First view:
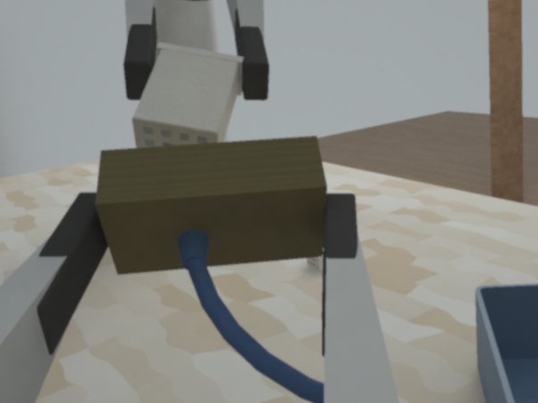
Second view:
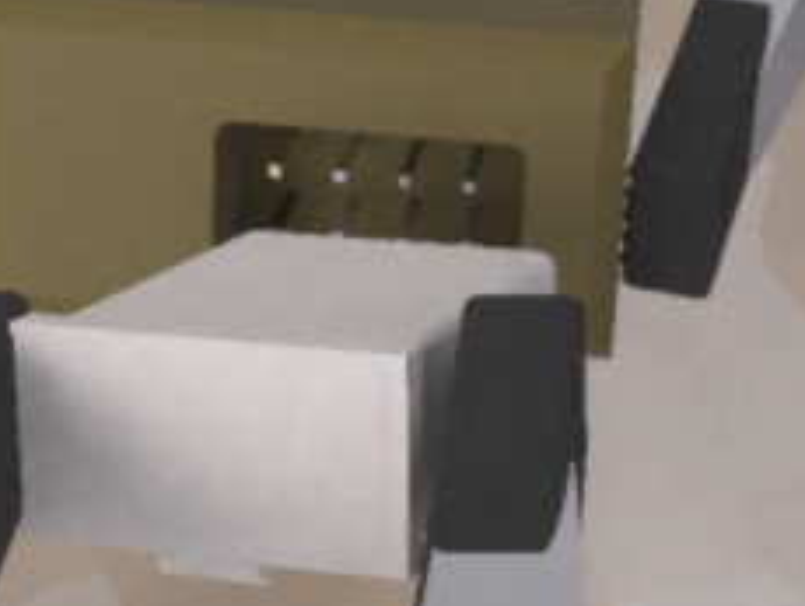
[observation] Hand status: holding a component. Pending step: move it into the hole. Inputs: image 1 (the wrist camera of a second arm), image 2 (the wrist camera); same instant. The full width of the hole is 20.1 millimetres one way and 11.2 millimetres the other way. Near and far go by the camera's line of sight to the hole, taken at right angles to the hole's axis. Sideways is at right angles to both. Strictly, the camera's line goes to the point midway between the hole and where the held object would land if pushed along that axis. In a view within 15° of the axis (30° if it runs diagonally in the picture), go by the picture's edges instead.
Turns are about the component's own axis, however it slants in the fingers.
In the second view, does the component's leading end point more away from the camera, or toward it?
Away
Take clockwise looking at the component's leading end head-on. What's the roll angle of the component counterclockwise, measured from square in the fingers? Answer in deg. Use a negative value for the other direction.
1
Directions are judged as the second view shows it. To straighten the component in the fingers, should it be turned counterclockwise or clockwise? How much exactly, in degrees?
1° counterclockwise
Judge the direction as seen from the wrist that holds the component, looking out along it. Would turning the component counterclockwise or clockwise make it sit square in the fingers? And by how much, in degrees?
1° counterclockwise
